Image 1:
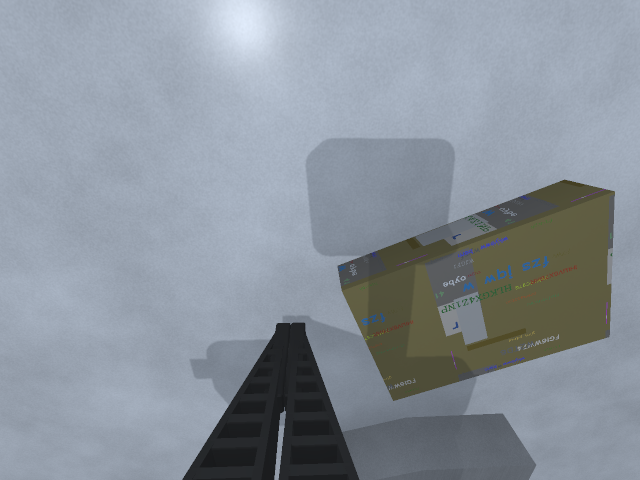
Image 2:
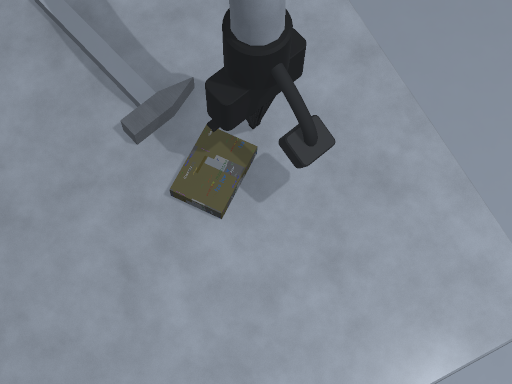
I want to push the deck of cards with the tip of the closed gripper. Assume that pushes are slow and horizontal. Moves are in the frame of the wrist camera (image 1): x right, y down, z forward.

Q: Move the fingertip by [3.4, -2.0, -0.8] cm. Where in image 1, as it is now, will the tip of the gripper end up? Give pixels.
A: [376, 284]

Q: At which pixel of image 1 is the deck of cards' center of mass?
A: [470, 300]

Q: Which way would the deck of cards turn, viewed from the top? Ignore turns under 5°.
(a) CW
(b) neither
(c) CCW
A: a

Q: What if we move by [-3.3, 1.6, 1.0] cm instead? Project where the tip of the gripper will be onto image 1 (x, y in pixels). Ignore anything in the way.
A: [223, 358]

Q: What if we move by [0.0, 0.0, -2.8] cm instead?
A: [282, 359]
